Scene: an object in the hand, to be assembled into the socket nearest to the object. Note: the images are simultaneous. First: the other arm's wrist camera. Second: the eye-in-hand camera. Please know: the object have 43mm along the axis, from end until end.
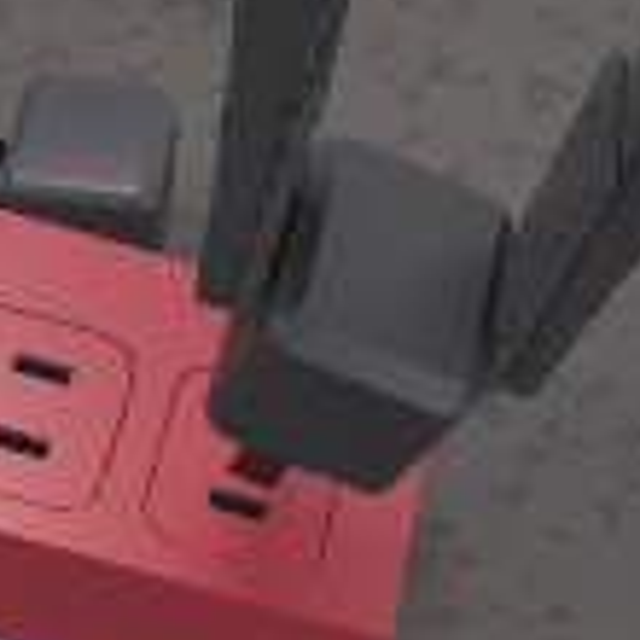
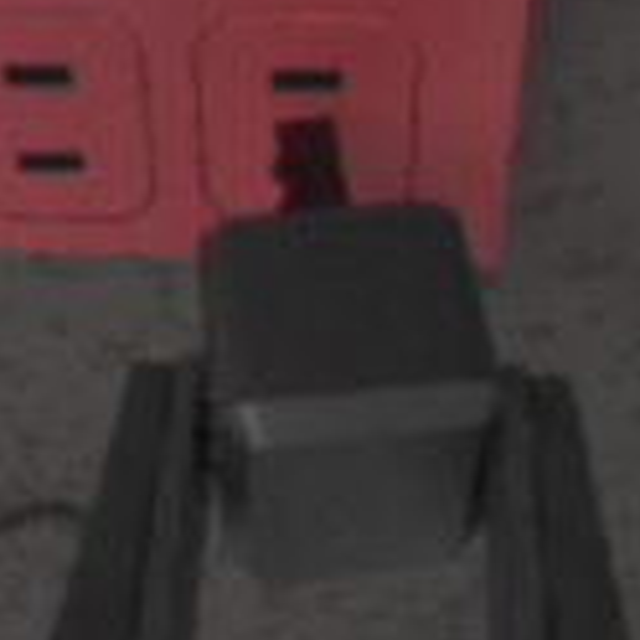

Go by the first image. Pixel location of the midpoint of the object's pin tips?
(259, 436)
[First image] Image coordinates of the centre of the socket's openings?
(247, 466)
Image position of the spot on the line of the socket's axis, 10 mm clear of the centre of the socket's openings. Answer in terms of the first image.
(265, 422)
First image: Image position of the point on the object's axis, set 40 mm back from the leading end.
(392, 275)
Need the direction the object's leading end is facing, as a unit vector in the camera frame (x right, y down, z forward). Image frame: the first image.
[-0.29, 0.34, 0.89]
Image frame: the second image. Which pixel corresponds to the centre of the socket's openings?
(306, 128)
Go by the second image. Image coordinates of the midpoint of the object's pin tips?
(303, 163)
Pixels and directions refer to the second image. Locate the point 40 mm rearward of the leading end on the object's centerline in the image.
(355, 479)
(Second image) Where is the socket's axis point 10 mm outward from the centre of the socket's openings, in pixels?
(301, 186)
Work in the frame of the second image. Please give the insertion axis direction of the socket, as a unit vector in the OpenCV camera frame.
[0.04, -0.66, 0.75]
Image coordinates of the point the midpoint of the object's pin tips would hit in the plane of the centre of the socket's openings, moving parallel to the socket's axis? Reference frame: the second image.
(306, 125)
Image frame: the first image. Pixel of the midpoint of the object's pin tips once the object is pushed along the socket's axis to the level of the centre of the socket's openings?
(248, 464)
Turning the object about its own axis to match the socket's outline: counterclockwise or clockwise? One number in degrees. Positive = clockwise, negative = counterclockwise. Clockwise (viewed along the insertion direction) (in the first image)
0
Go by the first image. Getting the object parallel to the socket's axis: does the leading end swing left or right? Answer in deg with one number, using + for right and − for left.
10
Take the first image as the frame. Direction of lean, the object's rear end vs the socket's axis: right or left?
right
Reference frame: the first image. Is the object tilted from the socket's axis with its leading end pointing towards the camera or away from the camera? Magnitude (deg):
away, 5 deg
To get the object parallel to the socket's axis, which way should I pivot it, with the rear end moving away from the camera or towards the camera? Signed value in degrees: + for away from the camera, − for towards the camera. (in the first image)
5
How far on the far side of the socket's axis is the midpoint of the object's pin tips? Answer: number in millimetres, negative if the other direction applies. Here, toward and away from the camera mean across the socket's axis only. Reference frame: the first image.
0.3
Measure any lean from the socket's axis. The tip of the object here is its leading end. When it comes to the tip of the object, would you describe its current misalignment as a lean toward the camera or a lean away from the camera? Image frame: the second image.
Toward
